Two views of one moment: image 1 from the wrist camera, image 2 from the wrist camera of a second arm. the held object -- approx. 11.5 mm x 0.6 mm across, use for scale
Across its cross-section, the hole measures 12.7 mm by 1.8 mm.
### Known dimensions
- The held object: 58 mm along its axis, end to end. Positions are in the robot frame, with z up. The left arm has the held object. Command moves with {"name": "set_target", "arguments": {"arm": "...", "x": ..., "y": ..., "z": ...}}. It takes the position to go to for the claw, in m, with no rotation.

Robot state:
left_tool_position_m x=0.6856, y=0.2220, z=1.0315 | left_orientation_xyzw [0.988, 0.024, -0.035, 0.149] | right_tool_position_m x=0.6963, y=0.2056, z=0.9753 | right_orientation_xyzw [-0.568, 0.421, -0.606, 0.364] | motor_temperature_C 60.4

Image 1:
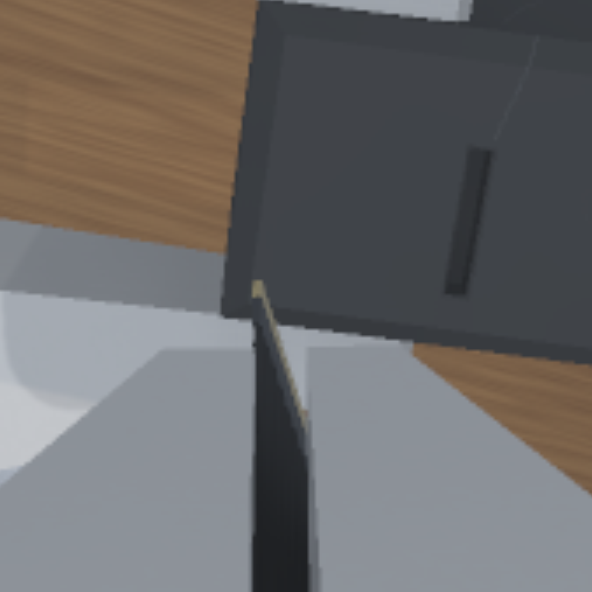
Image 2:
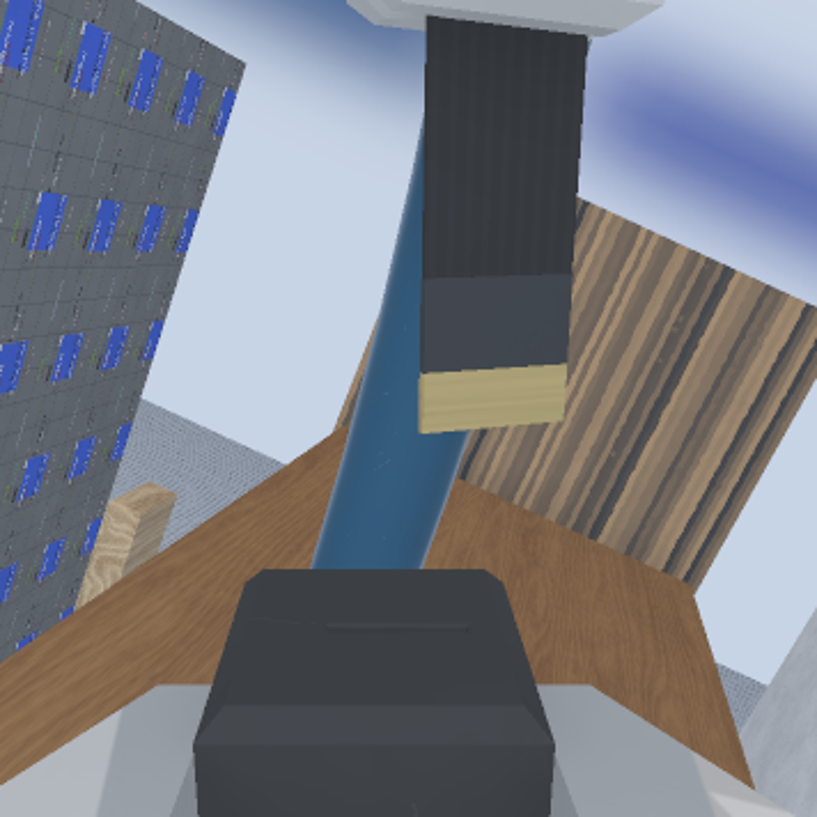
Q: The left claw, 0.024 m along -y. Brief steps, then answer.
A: Now at x=0.6856, y=0.2220, z=1.0315
Move by x=0.0000, y=-0.0240, z=0.0000
x: 0.6856 + 0.0000 = 0.6856
y: 0.2220 - 0.0240 = 0.1980
z: 1.0315 + 0.0000 = 1.0315
=> {"name": "set_target", "arguments": {"arm": "left", "x": 0.6856, "y": 0.1980, "z": 1.0315}}
